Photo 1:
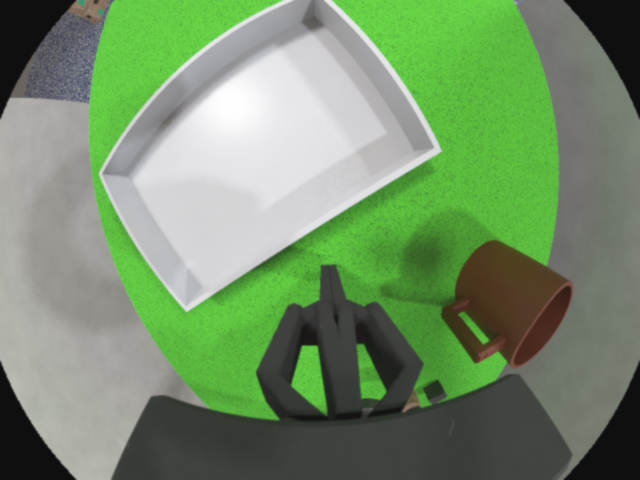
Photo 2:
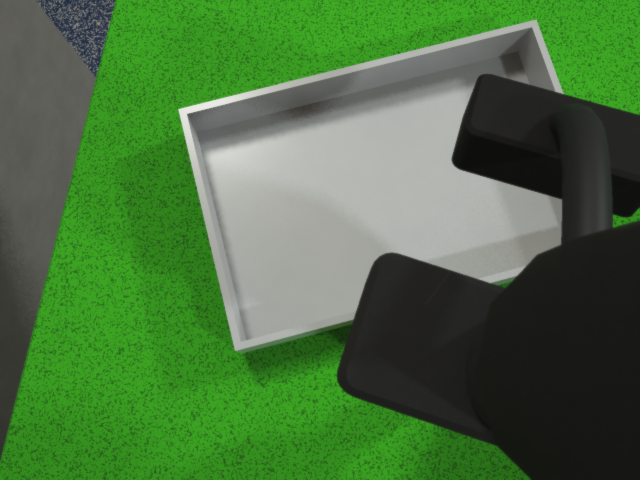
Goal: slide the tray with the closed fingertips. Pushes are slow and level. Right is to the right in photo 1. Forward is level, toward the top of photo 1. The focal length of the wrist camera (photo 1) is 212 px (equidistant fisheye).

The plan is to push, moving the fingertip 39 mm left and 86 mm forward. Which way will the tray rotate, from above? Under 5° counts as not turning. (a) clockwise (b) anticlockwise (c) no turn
b
